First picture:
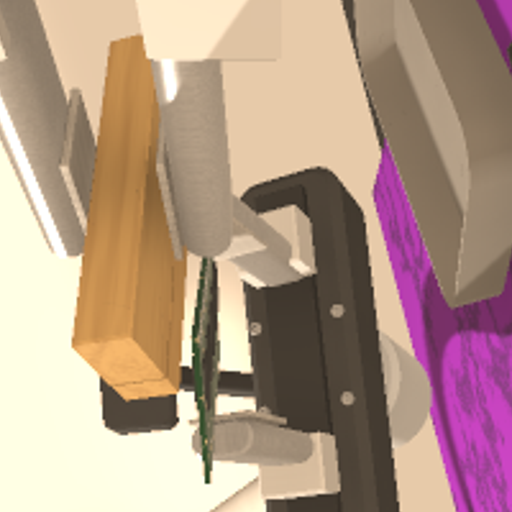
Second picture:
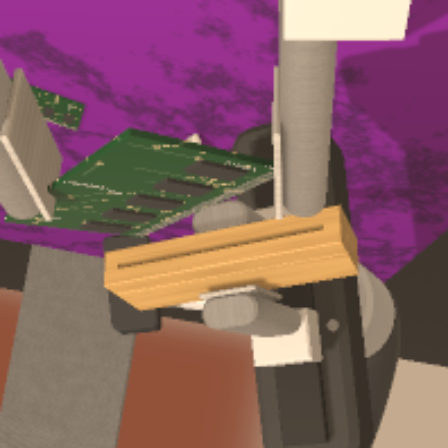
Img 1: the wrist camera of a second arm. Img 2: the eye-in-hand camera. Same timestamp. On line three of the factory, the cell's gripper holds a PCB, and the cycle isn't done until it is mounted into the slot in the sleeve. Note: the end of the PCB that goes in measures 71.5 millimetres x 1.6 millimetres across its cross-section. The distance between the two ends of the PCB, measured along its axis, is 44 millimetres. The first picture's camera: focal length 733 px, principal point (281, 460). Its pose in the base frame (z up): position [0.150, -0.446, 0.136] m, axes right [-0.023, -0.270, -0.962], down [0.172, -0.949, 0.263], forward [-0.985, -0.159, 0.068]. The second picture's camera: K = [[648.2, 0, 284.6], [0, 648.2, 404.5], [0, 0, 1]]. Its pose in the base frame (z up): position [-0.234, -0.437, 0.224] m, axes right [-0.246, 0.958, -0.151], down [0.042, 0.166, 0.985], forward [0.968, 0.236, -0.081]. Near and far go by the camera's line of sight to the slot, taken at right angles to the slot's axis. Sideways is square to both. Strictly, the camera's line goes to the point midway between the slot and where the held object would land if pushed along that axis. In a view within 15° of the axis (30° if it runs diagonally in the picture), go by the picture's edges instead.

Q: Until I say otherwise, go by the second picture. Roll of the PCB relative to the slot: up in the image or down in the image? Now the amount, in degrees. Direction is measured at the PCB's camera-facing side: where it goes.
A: Down, 6°
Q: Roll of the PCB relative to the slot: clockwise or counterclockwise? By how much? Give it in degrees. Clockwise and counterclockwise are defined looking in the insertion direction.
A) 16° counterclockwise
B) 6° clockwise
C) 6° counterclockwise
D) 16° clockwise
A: B
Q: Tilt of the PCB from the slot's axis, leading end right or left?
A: Right
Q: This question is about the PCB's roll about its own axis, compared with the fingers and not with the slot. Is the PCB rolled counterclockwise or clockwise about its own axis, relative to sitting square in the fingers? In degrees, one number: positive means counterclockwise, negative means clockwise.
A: 6
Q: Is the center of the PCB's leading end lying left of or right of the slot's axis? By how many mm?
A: Right, 6 mm
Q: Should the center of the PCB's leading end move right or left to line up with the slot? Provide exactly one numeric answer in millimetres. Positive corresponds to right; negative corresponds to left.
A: -6
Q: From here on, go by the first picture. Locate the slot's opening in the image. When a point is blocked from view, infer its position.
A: (164, 244)
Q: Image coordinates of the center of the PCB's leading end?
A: (202, 272)
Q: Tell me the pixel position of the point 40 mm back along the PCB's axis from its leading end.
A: (212, 398)
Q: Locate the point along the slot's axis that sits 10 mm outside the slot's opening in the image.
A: (180, 269)
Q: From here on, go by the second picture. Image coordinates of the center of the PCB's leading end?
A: (205, 206)
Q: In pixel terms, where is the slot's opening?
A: (215, 247)
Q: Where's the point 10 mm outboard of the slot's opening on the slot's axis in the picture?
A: (201, 232)
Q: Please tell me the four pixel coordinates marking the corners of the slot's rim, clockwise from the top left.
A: (120, 263), (319, 224), (320, 230), (120, 268)
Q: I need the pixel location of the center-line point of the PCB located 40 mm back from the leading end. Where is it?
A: (71, 185)
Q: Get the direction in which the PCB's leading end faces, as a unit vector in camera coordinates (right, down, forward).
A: [0.74, -0.08, 0.67]
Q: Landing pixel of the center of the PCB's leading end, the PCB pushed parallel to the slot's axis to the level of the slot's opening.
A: (234, 239)
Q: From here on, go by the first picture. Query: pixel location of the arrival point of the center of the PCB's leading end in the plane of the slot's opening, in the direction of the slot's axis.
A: (171, 220)
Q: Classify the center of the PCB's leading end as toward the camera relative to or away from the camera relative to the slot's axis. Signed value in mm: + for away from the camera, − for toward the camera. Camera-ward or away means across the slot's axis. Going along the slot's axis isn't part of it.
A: 5
